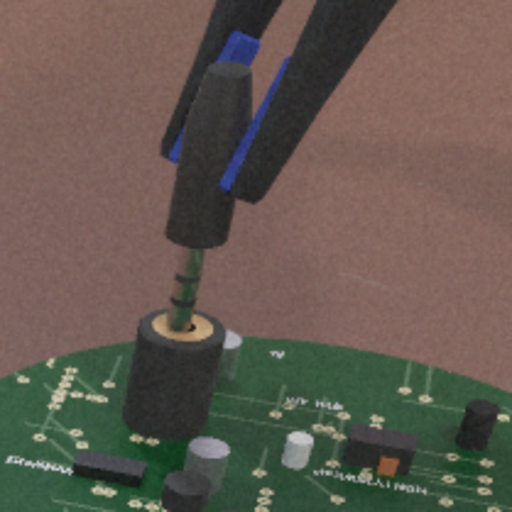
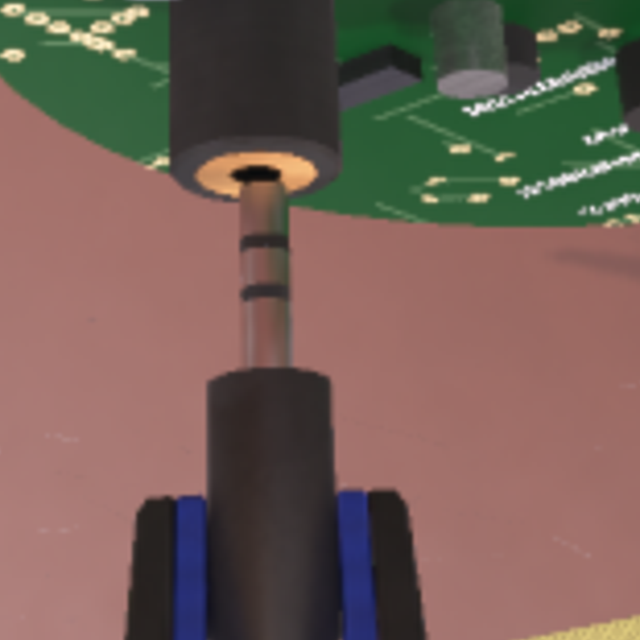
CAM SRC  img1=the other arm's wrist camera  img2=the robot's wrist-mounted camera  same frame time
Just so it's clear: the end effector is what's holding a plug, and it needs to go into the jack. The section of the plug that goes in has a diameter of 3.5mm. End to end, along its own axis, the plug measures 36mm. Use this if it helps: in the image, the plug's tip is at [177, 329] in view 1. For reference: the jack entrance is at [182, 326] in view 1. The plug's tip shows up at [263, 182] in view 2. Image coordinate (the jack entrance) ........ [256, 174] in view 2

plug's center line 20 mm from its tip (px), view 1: [204, 192]
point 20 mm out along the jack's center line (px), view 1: [210, 190]
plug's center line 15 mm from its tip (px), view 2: [268, 400]
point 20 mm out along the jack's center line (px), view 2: [263, 472]
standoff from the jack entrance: 0.2 mm
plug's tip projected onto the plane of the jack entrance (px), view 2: [262, 180]
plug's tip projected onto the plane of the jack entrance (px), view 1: [177, 330]
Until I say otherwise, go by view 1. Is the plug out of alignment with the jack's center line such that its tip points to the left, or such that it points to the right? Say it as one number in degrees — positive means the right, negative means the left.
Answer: 0
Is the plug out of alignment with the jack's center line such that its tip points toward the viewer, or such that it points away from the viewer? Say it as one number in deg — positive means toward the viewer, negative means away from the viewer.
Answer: 0
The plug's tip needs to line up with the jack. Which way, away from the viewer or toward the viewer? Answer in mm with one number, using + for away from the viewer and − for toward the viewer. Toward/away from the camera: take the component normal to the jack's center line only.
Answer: +1.3
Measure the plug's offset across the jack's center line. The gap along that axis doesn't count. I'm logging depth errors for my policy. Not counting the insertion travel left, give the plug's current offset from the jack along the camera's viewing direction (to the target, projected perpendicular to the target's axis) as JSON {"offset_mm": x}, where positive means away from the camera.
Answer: {"offset_mm": -1.3}
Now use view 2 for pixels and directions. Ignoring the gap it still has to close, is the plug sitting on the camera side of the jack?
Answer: No
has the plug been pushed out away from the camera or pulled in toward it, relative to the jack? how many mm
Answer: pushed out away from the camera, 1.3 mm
